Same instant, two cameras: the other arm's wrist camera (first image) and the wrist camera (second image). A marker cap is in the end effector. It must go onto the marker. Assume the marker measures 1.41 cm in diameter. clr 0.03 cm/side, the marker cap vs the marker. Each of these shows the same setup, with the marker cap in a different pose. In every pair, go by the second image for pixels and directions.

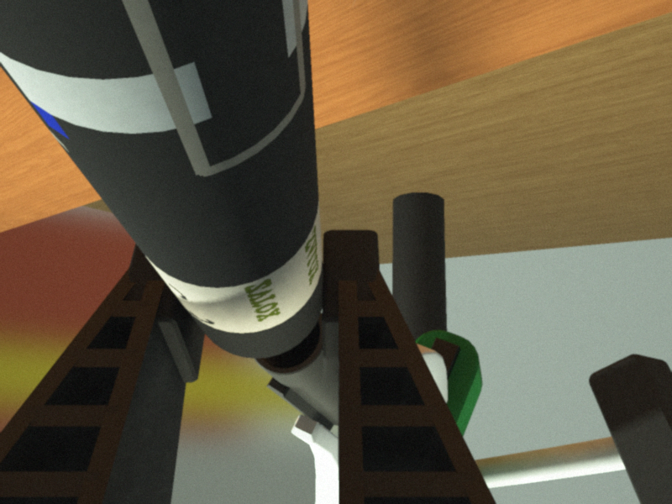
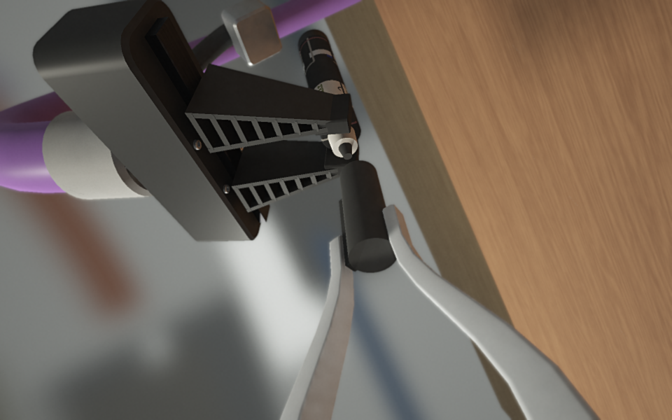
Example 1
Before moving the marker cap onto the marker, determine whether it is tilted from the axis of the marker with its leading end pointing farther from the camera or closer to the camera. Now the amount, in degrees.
15° farther

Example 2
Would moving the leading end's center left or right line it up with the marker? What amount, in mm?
2.0 mm left

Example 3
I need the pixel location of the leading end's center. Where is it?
(358, 176)

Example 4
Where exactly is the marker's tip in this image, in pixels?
(347, 156)

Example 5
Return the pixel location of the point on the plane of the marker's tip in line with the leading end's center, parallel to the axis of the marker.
(350, 152)

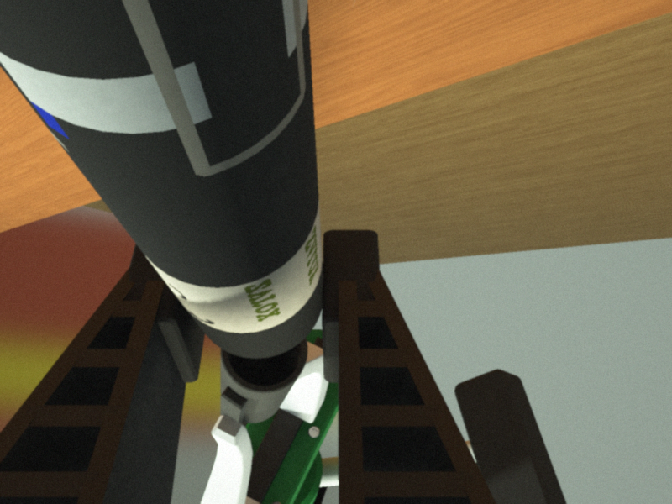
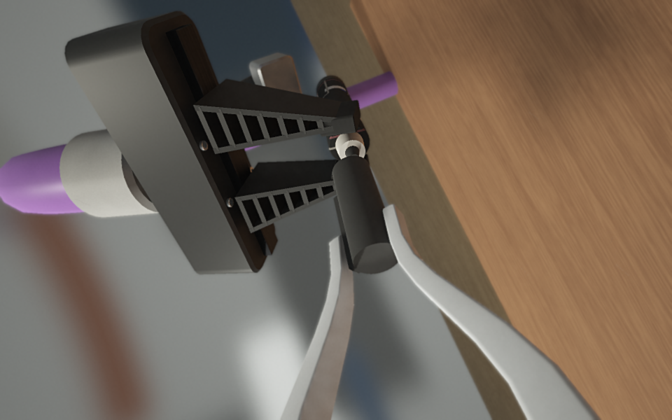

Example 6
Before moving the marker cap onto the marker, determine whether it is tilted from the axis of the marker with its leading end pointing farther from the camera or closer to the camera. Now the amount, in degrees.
10° closer

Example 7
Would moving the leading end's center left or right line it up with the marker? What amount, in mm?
3.2 mm right

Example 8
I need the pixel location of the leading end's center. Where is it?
(351, 171)

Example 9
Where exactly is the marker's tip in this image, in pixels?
(354, 158)

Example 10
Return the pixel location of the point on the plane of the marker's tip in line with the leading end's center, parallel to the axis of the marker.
(348, 162)

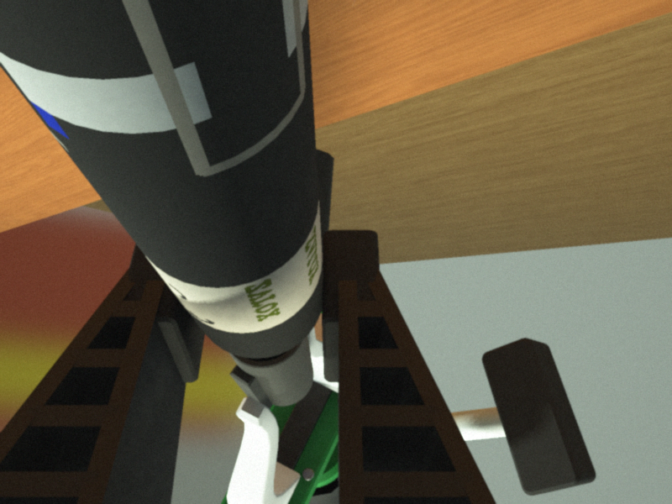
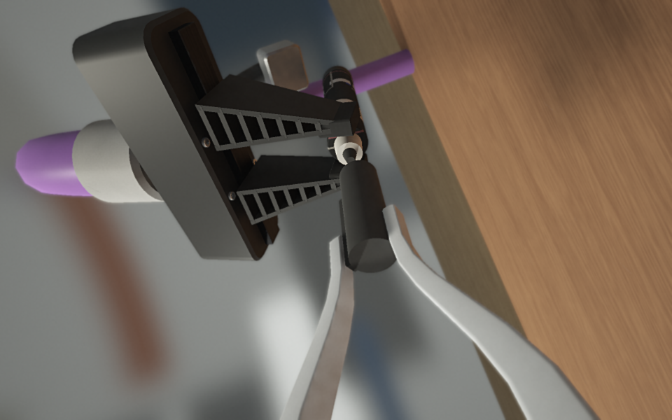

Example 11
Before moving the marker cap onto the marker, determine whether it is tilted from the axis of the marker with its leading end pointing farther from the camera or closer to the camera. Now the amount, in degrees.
0°

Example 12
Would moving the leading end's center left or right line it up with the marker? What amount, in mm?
2.2 mm left

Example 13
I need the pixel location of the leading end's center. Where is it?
(358, 176)

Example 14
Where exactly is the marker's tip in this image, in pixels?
(350, 160)

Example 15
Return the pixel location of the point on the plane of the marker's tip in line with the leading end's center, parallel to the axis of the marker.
(356, 164)

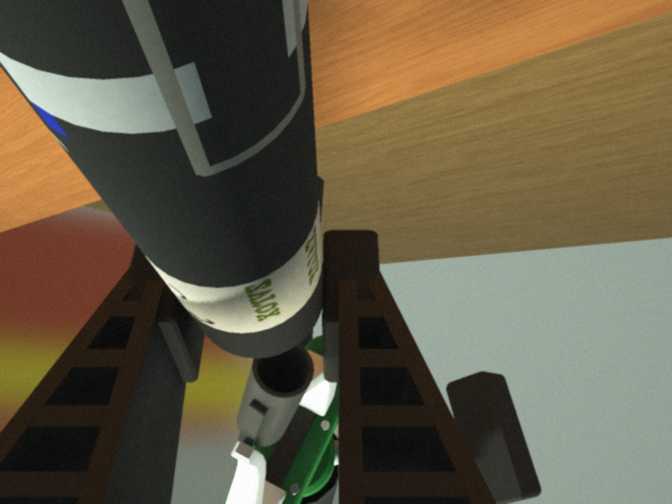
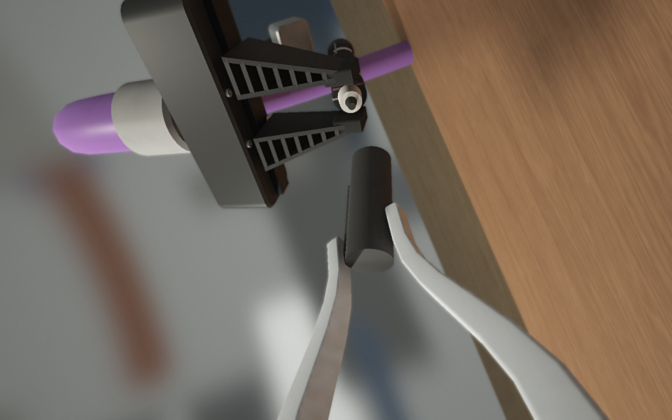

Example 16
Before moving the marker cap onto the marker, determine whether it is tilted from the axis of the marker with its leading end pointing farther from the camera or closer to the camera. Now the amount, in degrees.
12° closer

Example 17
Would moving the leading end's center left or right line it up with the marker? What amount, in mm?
3.4 mm left

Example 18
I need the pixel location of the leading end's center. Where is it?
(371, 160)

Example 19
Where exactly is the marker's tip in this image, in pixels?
(351, 106)

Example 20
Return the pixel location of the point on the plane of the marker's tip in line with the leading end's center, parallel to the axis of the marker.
(358, 108)
